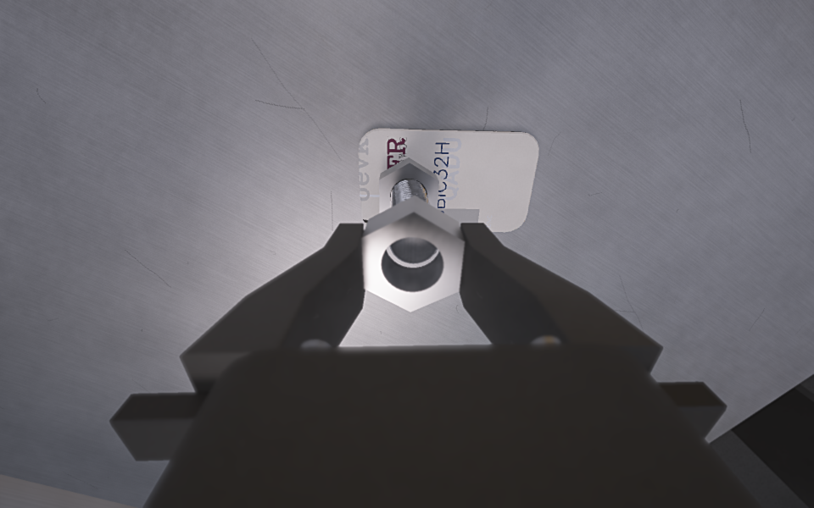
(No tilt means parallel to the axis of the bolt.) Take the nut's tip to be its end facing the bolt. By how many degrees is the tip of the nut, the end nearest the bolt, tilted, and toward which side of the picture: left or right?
4° to the right
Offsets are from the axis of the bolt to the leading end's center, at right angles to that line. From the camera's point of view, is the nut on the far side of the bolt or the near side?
The near side
